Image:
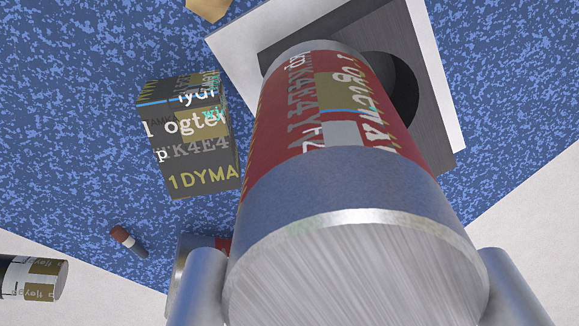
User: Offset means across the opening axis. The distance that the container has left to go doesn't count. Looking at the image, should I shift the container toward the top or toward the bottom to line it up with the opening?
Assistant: Shift it toward the bottom of the image.
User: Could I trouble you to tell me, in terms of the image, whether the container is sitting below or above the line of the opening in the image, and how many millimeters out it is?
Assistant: Above, 11 mm
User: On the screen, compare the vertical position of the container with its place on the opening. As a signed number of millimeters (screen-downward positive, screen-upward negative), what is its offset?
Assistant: -11 mm
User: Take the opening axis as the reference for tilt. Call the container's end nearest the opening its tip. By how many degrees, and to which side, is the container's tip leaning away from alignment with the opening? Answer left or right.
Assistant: 8 degrees, right
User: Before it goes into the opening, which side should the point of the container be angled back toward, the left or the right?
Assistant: It should be angled back toward the left.
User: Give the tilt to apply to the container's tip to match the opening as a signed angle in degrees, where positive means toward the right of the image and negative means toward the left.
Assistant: -8°
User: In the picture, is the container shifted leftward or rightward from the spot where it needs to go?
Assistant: It's shifted leftward.
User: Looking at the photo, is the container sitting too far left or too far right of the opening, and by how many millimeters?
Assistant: Too far left, 30 mm
